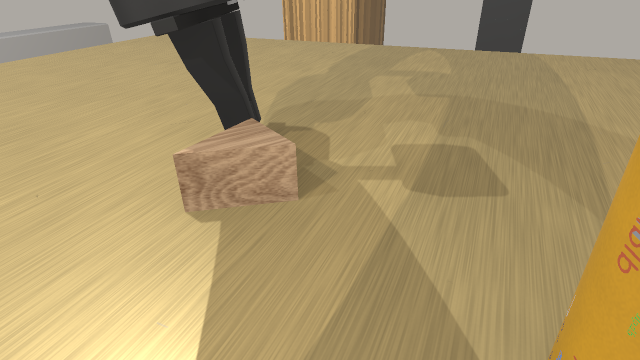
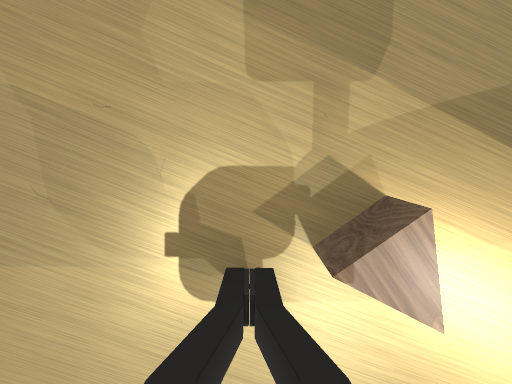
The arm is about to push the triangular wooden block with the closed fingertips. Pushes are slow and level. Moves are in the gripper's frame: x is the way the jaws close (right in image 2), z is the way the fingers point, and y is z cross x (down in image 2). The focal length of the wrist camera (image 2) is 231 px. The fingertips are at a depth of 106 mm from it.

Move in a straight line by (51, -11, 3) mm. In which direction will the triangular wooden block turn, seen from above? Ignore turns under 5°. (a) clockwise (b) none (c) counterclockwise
a
